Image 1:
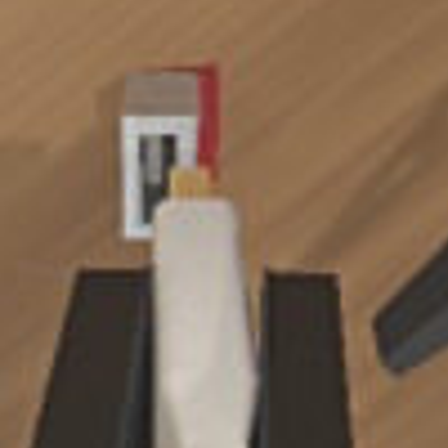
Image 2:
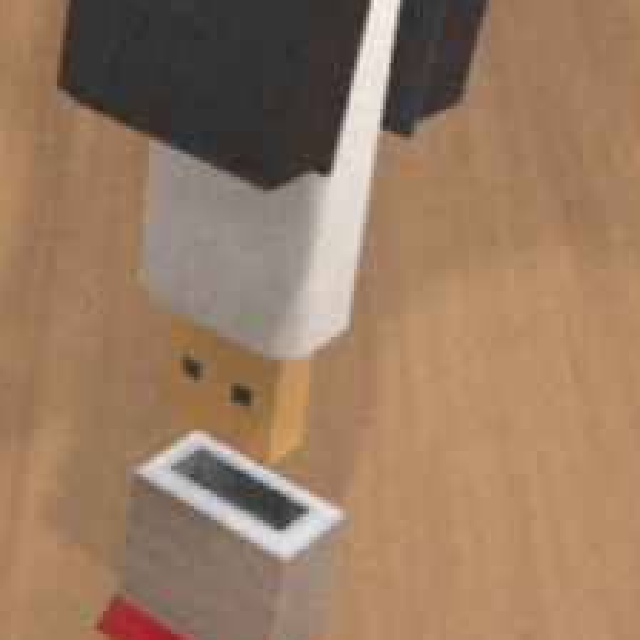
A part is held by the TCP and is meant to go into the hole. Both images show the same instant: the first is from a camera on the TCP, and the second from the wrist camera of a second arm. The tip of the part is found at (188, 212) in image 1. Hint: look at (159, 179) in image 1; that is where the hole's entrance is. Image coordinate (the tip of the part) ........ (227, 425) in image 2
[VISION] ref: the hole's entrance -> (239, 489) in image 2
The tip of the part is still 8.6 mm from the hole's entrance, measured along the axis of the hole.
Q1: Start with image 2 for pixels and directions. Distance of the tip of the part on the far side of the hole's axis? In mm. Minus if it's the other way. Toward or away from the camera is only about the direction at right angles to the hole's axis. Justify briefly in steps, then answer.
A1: Image 2: tip at (227, 425), hole at (239, 489)
Image 1: tip at (188, 212), hole at (159, 179)
Let g be the gap along the axis, d the offset away from image 2's camera, and s the offset to the right in image 2
s ≈ -2.0 mm
In image 2 it looks 5.1 mm out along the axis: 0.8 g + 0.59 d = 5.1
In image 1 it looks 3.7 mm across the axis (right is positive): -0.82 d - 0.57 s = 3.7
Solving: g = 8.7 mm, d = -3.1 mm
=> -3.1
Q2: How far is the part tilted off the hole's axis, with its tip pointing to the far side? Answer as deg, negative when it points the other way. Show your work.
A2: If it were straight, the part would be seen about 55° from end-on
It's seen about 53° from end-on
Its back end leans 55 - 53 = 2° to the near side, so its tip points to the far side
=> 2
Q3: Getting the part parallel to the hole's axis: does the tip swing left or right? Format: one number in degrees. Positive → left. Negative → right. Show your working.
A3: Tip at (227, 425)
20 mm back along its center line: (251, 222)
If it were straight, that would be at (263, 218)
The difference has a component of 11.4 px left
At about 12.84 px/mm, that's 11.4 / 12.84 = 0.9 mm
Its back end leans asin(0.9 / 20) = 3° that way, so its tip points right
=> 3
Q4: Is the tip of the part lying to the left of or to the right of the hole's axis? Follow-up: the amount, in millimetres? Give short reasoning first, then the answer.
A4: Tip at (227, 425), hole at (239, 489)
Gap along the axis ≈ 8.6 mm
Pushed straight in, it lands at (213, 505)
Its miss has a component of 22.9 px left
Scale that way ≈ 11.45 px/mm
Offset = 22.9 / 11.45 = 2.0 mm
=> 2.0 mm left
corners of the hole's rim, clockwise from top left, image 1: (139, 133), (178, 133), (178, 224), (140, 224)
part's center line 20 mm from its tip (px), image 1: (196, 300)
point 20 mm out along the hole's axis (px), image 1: (152, 257)
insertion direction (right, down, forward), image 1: [-0.03, -0.34, 0.94]
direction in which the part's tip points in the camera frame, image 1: [-0.09, -0.36, 0.93]
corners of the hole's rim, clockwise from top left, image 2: (168, 468), (200, 447), (311, 510), (280, 533)
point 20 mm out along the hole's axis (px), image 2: (274, 297)
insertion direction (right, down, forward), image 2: [-0.08, 0.85, 0.52]
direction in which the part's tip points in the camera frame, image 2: [-0.03, 0.83, 0.55]
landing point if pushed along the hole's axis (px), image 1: (189, 180)
